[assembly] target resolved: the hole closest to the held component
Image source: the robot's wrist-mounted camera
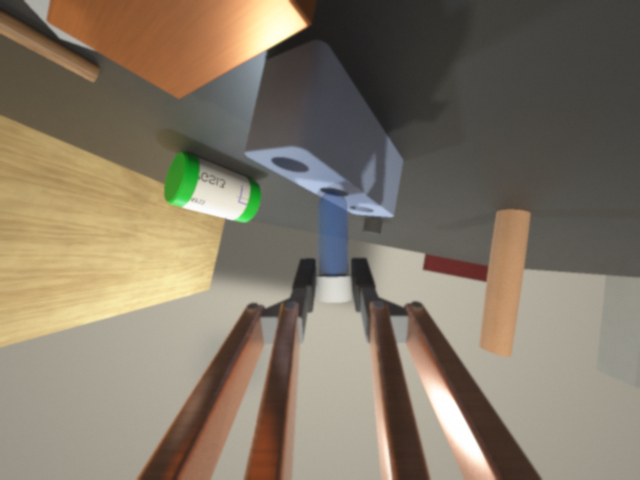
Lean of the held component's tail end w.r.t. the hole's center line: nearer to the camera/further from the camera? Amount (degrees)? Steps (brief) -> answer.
If it were straight, the held component would be seen about 75° from end-on
It's seen about 76° from end-on
Its tail end leans 76 - 75 = 1° further from the camera, so its leading end points nearer to the camera
Answer: Further, 1°
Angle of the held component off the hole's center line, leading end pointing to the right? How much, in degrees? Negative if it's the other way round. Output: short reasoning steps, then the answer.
Leading end at [332, 192]
50 mm back along its center line: [333, 274]
If it were straight, that would be at [316, 273]
The difference has a component of 16.9 px to the right
At about 1.67 px/mm, that's 16.9 / 1.67 = 10.1 mm
Its tail end leans asin(10.1 / 50) = 12° that way, so its leading end points to the left
Answer: -12
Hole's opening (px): [334, 192]
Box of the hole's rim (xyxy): [319, 187, 348, 196]
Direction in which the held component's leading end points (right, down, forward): [-0.01, -1.00, 0.07]
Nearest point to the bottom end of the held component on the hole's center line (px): [334, 193]
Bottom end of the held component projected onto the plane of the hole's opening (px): [332, 191]
